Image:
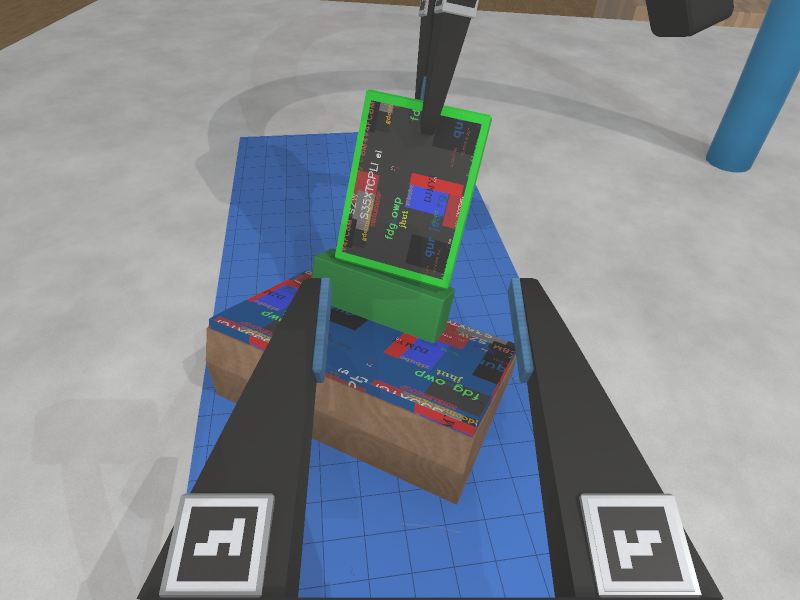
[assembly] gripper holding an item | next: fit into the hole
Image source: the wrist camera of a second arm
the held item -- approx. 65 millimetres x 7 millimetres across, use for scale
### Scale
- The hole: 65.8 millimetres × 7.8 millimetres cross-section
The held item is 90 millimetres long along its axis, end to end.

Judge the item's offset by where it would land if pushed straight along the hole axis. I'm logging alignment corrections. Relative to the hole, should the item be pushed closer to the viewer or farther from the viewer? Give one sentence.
It should be pushed farther from the viewer.

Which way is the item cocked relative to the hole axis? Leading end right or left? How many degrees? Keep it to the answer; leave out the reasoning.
2 degrees left

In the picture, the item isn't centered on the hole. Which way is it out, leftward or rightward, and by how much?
Rightward, 4.1 mm

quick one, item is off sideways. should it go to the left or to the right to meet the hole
to the left

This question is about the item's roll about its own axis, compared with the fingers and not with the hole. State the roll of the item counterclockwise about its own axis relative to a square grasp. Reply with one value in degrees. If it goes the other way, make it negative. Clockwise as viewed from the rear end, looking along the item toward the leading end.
-26

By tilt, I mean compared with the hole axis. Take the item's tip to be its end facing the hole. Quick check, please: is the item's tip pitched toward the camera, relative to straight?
Yes

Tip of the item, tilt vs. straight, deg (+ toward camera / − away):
8°

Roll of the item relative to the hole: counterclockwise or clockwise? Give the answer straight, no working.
Counterclockwise

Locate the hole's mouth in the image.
[383, 272]

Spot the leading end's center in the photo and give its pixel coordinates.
[391, 273]

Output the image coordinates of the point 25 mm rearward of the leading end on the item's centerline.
[400, 228]

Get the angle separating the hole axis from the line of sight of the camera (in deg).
68

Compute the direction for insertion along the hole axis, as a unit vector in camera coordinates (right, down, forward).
[-0.18, 0.89, 0.41]

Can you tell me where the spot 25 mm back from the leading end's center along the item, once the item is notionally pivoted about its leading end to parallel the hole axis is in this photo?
[399, 230]

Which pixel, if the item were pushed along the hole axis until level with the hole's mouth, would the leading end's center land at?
[390, 275]

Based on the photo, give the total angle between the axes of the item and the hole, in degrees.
8
